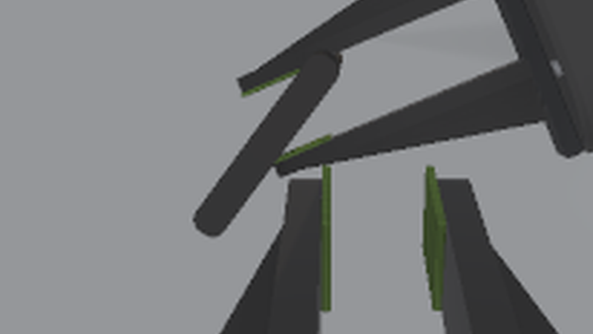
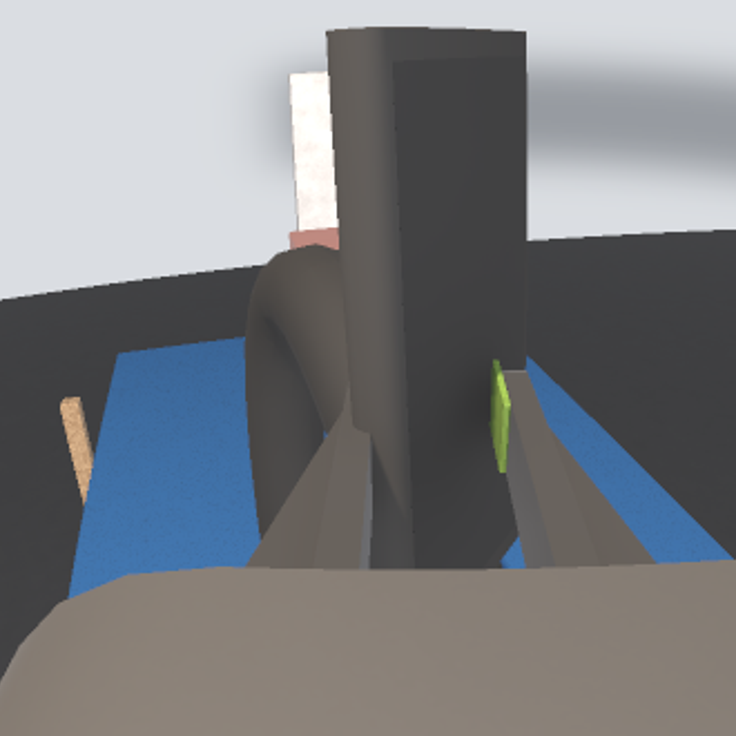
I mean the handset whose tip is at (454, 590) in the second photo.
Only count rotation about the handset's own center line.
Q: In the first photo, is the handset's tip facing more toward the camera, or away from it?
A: Toward
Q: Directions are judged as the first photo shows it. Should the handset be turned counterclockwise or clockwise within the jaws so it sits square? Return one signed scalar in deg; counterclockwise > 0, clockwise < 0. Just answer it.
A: -30.1
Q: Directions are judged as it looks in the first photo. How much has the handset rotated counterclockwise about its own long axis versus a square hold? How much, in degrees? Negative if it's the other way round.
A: 30.1
